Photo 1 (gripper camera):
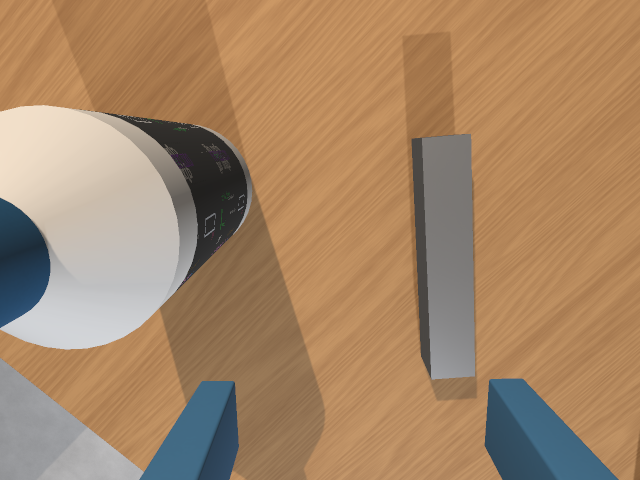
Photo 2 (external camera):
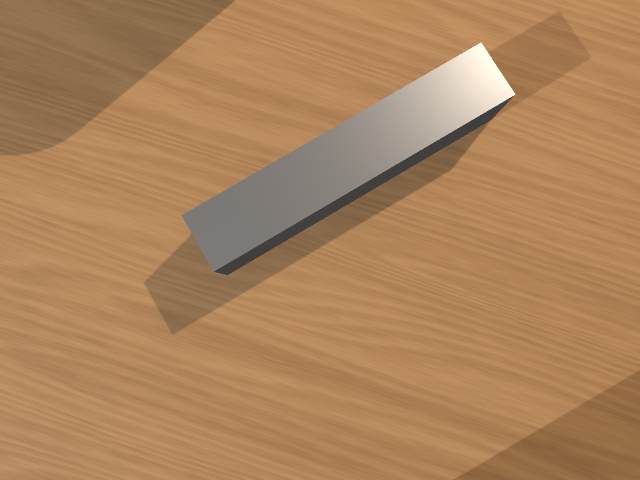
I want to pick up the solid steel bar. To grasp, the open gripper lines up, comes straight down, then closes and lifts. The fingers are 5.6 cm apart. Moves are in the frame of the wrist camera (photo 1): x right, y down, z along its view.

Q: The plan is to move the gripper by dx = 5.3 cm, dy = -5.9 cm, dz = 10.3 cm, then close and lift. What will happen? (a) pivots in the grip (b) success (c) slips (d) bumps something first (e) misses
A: e

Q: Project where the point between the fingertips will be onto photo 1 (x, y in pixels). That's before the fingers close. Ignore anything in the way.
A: [456, 197]

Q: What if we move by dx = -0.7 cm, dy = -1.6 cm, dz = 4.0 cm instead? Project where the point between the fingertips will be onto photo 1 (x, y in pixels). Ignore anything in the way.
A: [328, 314]

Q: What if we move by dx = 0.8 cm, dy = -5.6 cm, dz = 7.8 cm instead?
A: [363, 196]
